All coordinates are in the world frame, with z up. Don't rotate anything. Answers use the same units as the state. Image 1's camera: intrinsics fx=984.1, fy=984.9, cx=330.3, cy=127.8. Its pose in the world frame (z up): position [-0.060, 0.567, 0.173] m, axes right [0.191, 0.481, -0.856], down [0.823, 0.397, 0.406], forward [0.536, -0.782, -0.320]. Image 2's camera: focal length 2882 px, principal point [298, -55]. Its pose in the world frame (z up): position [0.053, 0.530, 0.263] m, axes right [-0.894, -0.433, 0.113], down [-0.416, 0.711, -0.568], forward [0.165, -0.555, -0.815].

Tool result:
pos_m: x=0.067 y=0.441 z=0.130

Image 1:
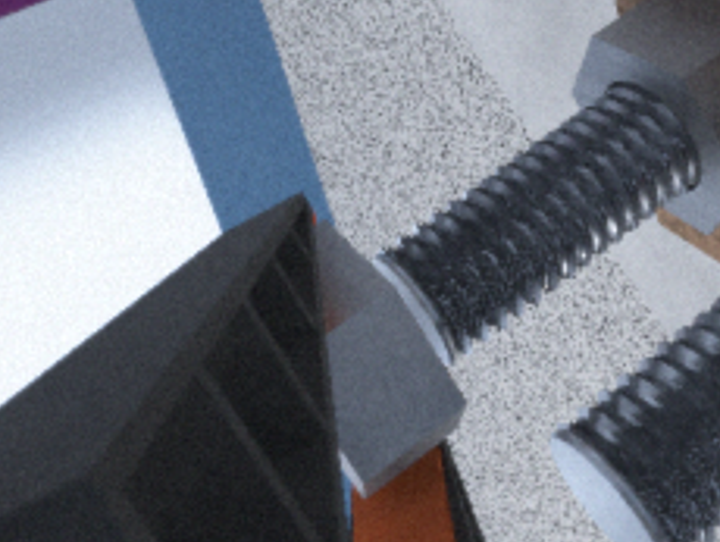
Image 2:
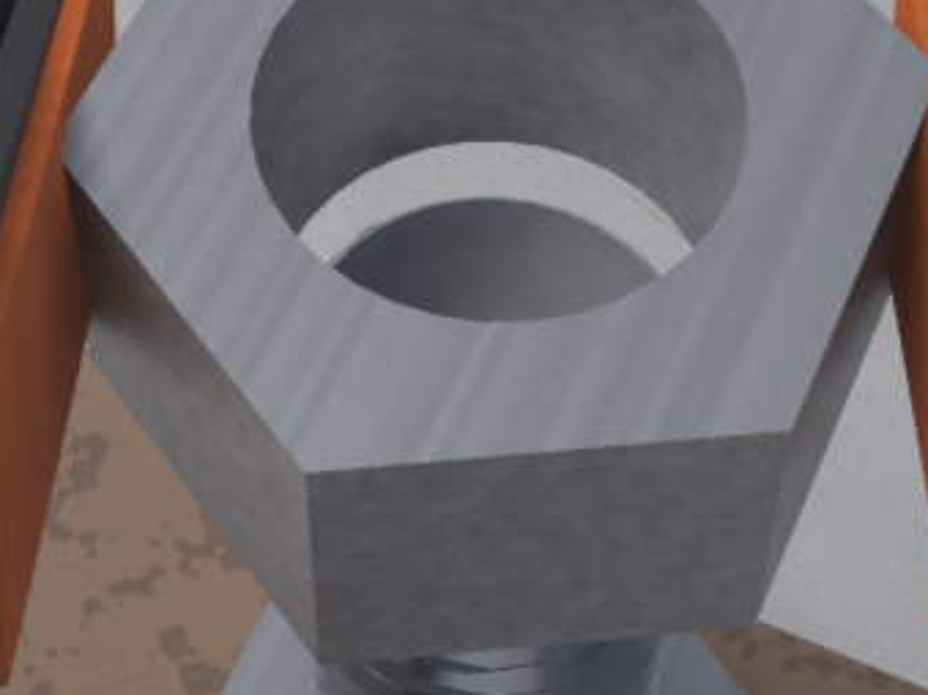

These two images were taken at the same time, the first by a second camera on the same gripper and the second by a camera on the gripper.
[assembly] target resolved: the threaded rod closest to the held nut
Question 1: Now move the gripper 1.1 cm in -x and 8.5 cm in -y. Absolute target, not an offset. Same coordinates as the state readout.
x=0.056 y=0.356 z=0.130

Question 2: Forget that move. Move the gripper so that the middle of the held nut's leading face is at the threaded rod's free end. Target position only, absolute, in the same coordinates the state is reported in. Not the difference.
x=0.066 y=0.441 z=0.126
